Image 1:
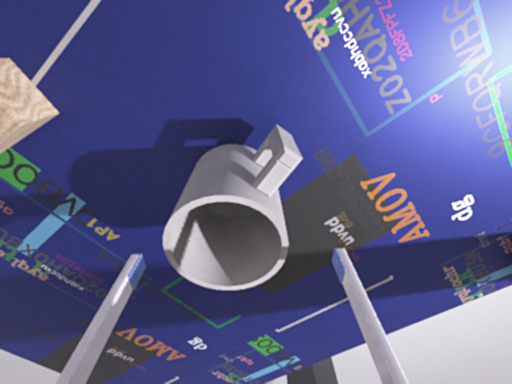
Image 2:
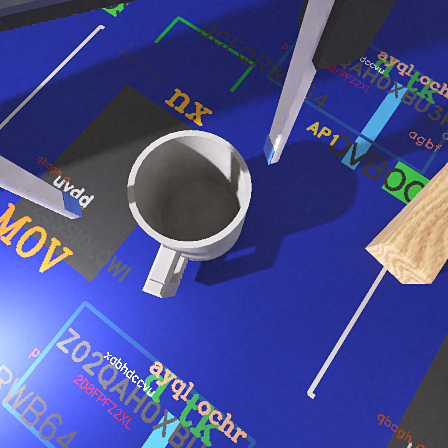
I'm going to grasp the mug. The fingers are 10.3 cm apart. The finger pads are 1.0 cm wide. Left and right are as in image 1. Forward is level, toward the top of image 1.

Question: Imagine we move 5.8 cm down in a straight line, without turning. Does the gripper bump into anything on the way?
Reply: No.
